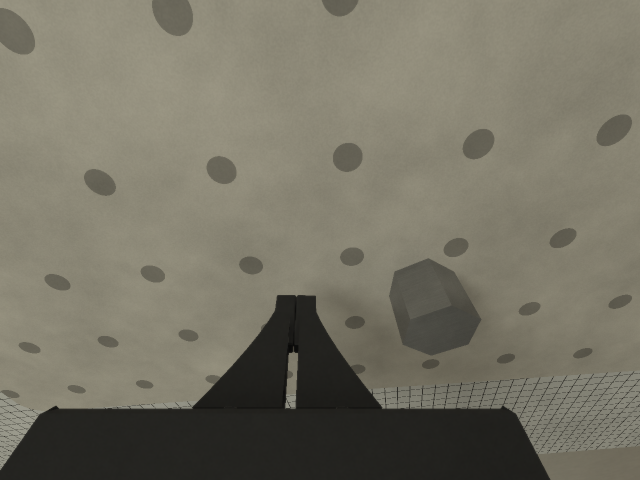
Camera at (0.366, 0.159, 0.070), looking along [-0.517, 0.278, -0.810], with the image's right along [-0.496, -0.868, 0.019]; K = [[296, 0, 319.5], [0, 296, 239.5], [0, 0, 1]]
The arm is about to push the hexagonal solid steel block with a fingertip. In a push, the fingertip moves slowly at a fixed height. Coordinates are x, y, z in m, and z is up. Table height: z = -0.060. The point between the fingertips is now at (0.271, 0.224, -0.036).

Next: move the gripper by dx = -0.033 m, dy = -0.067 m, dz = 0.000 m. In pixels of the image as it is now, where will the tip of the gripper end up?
(441, 291)

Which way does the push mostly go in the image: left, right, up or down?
right

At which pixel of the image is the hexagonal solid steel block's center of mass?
(429, 306)

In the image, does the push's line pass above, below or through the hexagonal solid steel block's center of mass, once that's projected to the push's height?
Above it

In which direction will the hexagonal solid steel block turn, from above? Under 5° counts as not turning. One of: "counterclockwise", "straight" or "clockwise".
clockwise
